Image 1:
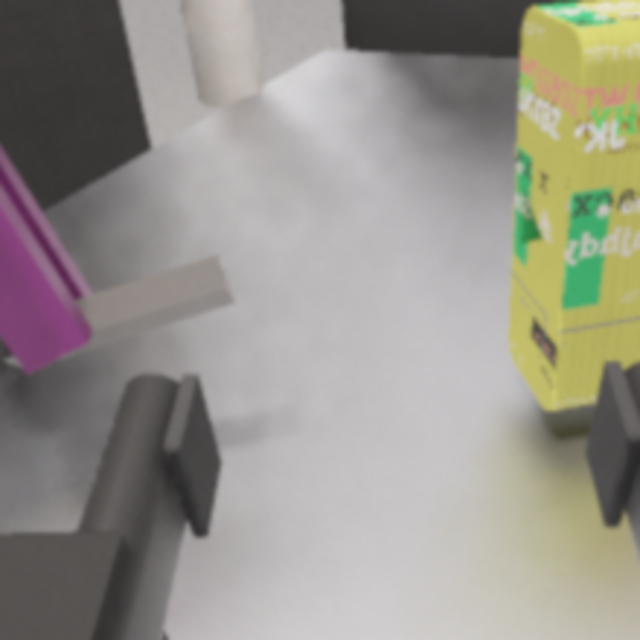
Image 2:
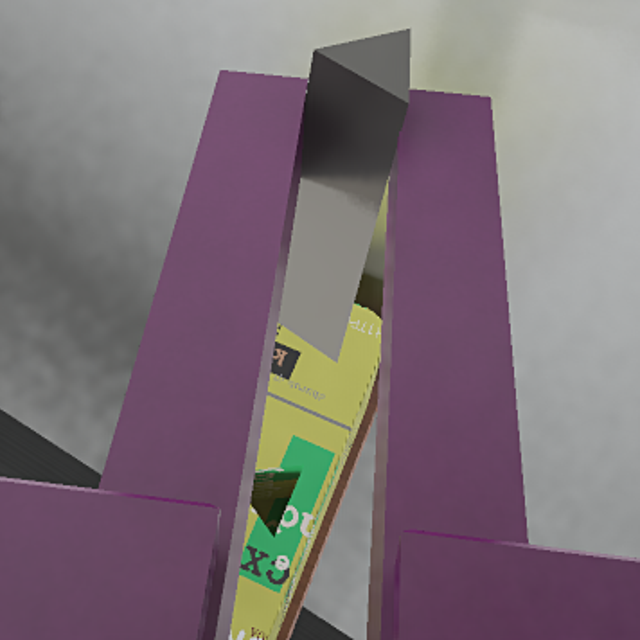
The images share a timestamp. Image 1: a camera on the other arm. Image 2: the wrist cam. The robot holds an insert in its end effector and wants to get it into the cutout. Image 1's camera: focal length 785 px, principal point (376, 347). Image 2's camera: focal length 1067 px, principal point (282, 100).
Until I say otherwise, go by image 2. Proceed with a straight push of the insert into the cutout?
No. Swing the insert's back end 3° to the left and 10° toward the viewer, pivoting on its leading end. Turn it 16° clockwise, as seen from its back end. Move the insert 5.1 mm to the left and 4.6 mm toward the viewer. Then guide it straight in.
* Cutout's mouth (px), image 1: (529, 223)
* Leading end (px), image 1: (226, 282)
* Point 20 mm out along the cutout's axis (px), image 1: (464, 233)
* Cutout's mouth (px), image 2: (269, 491)
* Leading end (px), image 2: (315, 322)
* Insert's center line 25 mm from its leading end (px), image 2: (336, 234)
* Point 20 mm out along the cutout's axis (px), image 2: (271, 466)
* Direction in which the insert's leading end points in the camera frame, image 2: [-0.11, 0.70, 0.70]
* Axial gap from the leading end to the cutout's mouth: 89.9 mm
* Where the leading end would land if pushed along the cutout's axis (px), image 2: (292, 474)
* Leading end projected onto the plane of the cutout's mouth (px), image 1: (523, 236)
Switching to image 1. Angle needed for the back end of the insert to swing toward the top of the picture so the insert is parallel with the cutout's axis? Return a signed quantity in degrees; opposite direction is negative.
9
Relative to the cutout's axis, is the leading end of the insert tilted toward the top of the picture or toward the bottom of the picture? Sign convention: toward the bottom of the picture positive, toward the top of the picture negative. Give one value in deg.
-9
